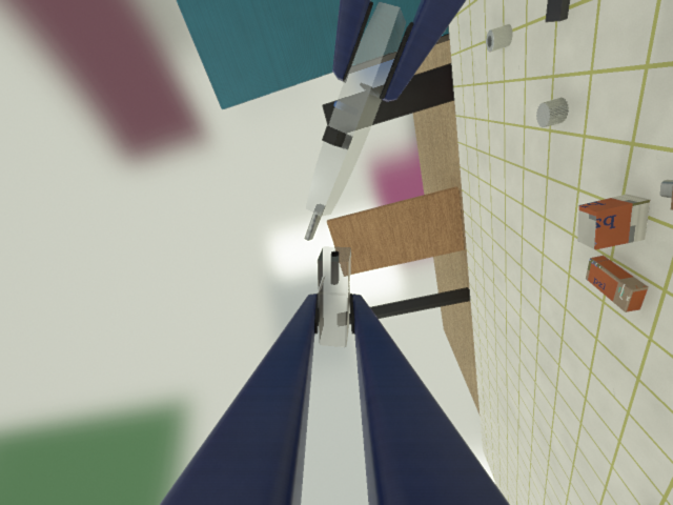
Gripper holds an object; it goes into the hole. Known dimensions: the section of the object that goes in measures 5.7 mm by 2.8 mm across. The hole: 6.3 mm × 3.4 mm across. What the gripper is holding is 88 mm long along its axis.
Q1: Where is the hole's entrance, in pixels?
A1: (334, 253)
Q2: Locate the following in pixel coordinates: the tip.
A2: (308, 238)
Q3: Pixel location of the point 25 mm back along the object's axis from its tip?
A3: (327, 187)
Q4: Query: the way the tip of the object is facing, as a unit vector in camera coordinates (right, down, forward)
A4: [-0.36, 0.85, 0.38]
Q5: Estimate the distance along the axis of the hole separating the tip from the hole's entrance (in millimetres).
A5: 3.2 mm
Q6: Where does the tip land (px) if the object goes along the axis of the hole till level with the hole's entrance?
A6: (308, 245)
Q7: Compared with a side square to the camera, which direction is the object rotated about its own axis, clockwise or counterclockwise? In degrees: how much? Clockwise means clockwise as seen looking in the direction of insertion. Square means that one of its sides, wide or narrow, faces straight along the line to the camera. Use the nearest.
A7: Unclear from this view: somewhere between 49 degrees clockwise and 9 degrees clockwise. A closer look or another angle would help.
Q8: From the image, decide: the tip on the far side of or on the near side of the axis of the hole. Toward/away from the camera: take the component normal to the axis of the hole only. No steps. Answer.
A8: far side
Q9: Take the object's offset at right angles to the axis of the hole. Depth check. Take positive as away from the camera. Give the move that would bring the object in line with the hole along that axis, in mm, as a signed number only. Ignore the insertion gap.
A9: -10.0
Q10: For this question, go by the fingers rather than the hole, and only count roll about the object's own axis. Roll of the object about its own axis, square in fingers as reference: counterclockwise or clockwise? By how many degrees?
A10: Can't tell exactly from this view: somewhere between 34 degrees clockwise and 5 degrees counterclockwise. I'd look again from closer, or from another side.
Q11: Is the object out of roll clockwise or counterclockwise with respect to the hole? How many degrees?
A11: Hard to tell from this view: somewhere between 46 degrees clockwise and 6 degrees clockwise. A closer look or another angle would help.
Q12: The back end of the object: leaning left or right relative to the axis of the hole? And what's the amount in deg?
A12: right, 21 degrees
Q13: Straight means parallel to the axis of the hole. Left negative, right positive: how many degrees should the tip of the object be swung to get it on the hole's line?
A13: 21°
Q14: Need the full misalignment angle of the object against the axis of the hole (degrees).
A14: 21 degrees
